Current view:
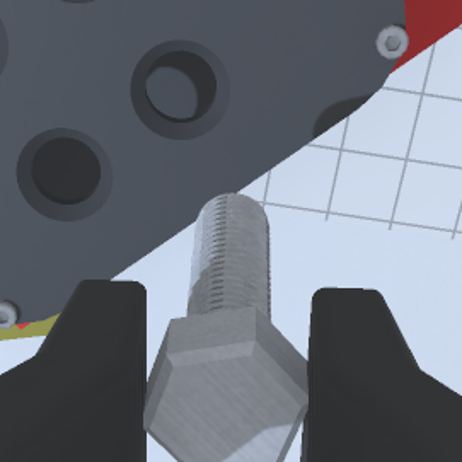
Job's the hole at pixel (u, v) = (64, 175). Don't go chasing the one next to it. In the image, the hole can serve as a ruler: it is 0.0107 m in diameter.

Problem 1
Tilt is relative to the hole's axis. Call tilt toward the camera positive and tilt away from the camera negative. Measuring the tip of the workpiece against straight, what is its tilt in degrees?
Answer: +4°
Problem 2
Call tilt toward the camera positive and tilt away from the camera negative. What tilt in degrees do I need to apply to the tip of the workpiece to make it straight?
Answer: -4°
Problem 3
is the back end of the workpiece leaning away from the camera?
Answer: yes
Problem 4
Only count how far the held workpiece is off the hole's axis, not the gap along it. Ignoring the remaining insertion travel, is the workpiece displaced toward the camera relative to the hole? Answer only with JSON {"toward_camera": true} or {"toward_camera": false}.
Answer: {"toward_camera": true}
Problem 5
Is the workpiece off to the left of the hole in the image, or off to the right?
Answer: It's off to the right.
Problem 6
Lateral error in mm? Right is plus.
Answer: 24.5 mm
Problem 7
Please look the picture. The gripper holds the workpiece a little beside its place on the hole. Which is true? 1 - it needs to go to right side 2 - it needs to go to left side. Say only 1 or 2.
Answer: 2
